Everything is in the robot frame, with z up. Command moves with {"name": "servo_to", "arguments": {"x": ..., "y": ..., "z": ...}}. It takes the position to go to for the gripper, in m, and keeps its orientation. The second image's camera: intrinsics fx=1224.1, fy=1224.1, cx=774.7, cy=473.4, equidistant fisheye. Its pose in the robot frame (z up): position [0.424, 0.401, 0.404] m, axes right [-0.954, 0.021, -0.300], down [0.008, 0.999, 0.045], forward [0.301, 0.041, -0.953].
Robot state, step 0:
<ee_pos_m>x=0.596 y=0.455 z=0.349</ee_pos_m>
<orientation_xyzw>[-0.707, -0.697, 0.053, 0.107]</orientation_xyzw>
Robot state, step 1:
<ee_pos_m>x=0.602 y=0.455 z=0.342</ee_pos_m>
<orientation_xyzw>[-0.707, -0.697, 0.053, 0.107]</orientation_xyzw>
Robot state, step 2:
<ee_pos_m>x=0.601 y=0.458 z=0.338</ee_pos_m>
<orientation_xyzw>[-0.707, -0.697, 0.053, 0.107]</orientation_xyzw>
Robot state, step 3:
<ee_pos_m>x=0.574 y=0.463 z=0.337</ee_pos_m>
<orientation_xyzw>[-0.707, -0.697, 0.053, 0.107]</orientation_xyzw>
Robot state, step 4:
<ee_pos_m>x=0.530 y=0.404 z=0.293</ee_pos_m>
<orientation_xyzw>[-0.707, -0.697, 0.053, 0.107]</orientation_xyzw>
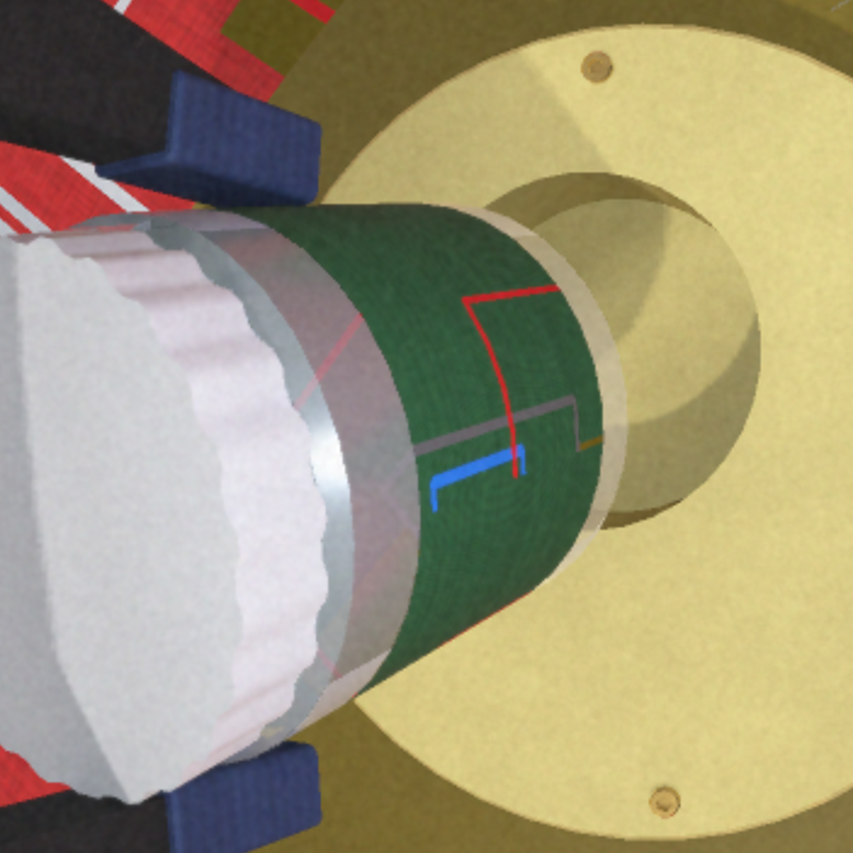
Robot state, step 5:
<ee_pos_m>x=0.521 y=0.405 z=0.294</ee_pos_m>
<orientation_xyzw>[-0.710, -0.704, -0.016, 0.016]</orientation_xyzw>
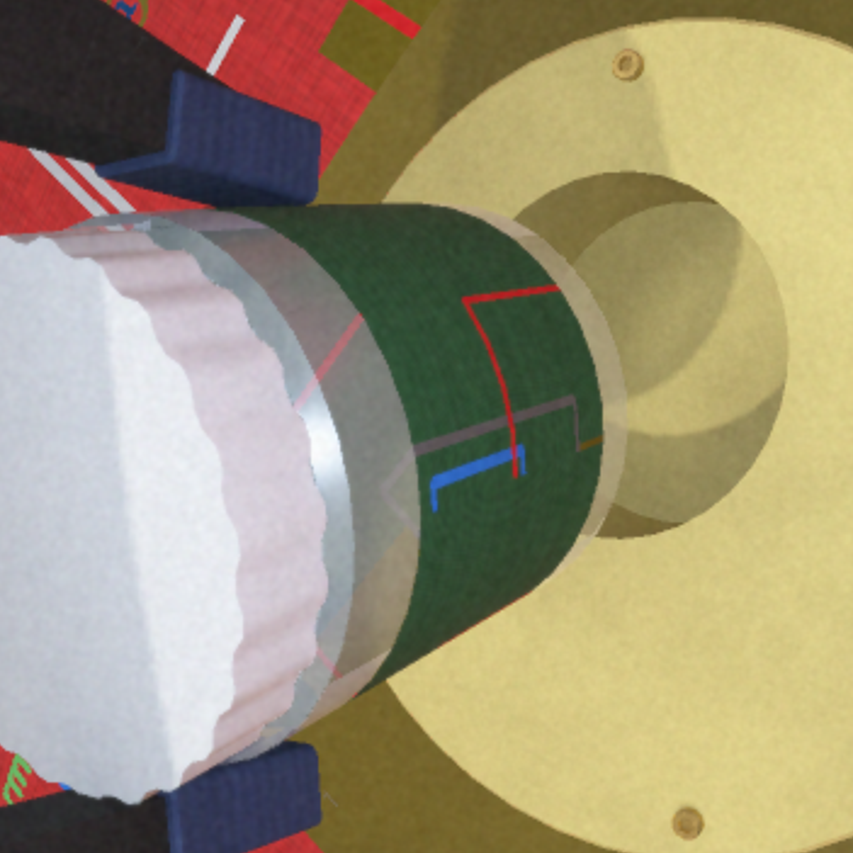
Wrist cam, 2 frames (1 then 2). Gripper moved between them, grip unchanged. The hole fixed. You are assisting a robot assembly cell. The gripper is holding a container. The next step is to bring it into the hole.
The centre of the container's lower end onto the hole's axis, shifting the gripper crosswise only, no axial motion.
{"name": "servo_to", "arguments": {"x": 0.508, "y": 0.397, "z": 0.294}}
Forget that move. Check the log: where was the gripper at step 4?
x=0.530 y=0.404 z=0.293
